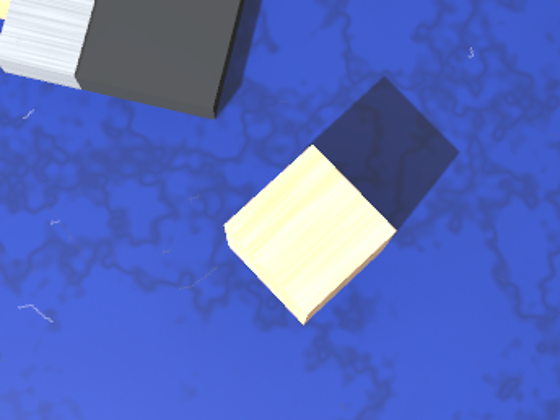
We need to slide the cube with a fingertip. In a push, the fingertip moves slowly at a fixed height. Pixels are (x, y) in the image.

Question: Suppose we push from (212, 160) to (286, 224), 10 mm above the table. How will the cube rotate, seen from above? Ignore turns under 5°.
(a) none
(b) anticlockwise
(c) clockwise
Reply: a
